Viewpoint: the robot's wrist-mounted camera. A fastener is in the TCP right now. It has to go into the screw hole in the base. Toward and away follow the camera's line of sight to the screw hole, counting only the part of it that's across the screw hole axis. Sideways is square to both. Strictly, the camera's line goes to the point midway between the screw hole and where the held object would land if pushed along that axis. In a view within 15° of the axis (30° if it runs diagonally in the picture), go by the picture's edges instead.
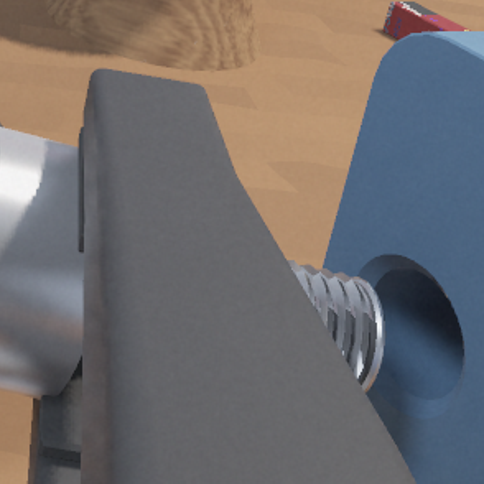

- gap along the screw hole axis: 9 mm
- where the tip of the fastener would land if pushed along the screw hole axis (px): (401, 330)
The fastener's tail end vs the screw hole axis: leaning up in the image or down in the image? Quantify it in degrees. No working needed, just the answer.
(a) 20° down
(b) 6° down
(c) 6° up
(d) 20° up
d
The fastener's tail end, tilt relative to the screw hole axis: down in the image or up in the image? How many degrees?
20° up
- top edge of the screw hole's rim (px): (385, 270)
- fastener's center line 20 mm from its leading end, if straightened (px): (235, 361)
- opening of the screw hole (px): (403, 334)
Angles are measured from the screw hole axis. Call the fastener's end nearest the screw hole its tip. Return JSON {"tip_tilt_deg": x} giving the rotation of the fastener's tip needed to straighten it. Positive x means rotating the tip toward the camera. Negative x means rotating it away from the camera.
{"tip_tilt_deg": -9}
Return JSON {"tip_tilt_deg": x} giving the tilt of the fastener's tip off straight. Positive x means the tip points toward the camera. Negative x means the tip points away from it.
{"tip_tilt_deg": 9}
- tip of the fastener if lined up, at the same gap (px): (357, 343)
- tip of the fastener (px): (355, 339)
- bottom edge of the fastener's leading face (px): (354, 398)
